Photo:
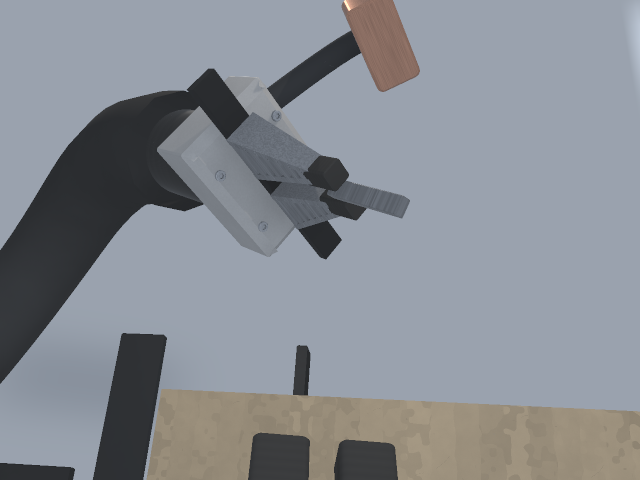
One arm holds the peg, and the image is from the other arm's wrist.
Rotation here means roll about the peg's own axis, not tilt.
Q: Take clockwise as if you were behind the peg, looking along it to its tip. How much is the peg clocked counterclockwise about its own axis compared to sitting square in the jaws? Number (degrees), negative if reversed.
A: -20.5

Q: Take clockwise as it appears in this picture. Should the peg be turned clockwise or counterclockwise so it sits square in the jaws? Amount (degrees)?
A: clockwise, 20.5°

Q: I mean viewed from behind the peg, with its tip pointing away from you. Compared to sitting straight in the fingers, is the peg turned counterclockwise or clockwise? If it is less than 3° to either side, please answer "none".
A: clockwise
